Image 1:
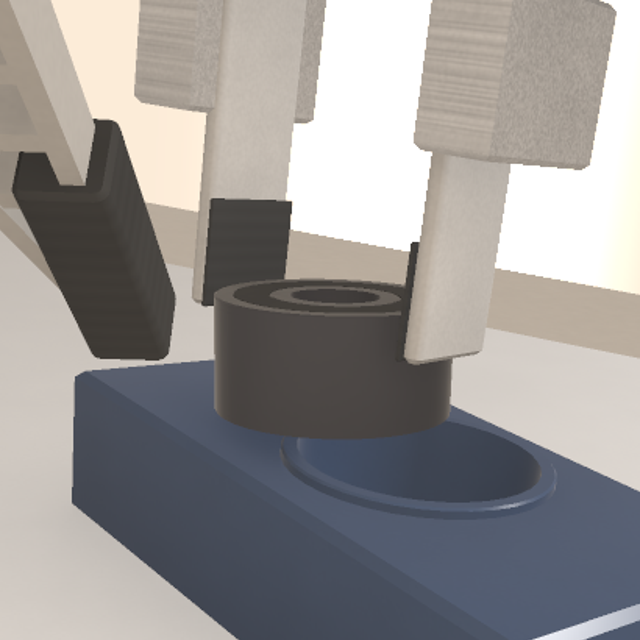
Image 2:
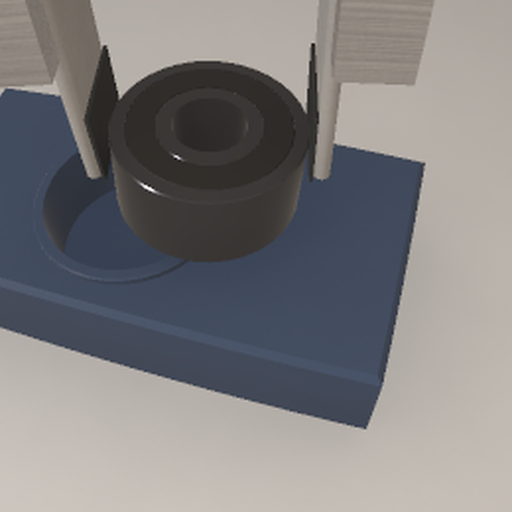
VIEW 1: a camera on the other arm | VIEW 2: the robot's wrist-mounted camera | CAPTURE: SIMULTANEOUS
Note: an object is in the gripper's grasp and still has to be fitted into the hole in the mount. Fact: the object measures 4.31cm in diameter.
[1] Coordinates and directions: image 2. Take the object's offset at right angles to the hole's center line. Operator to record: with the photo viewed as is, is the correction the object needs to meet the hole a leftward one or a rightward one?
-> Leftward
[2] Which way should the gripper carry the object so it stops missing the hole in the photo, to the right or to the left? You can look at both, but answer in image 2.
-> It should carry it to the left.
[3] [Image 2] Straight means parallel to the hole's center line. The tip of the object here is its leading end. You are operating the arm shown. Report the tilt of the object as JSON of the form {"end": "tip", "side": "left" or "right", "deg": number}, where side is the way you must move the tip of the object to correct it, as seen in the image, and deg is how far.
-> {"end": "tip", "side": "right", "deg": 6}
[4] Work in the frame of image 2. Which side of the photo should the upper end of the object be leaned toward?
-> The left.
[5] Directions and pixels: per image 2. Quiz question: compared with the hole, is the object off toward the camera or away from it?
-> Toward it
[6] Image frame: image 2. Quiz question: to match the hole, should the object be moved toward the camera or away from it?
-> Away from it
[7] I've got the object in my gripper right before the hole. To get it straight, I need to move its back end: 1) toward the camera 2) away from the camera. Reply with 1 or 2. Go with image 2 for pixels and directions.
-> 2
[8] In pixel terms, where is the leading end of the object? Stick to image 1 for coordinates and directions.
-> [333, 407]
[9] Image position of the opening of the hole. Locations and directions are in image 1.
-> [420, 454]
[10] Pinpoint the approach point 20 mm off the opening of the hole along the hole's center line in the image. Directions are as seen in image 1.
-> [434, 345]
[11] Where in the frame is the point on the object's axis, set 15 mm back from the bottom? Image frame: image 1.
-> [335, 327]
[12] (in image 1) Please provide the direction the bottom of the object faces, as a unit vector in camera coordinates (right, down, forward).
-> [-0.04, 0.96, 0.29]
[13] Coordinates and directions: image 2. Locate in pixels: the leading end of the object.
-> [207, 185]
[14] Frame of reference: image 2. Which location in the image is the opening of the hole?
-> [127, 194]
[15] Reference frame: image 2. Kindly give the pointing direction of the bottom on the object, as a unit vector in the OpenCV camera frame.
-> [-0.09, 0.56, 0.83]
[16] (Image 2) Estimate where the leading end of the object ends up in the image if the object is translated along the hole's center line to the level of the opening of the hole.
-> [209, 194]
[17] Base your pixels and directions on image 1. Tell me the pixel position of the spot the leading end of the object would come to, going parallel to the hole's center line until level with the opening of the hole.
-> [331, 423]
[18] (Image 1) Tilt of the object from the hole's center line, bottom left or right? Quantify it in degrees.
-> 5° right
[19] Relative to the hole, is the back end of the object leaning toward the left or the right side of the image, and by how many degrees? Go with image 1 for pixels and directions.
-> Toward the left side, 5 degrees
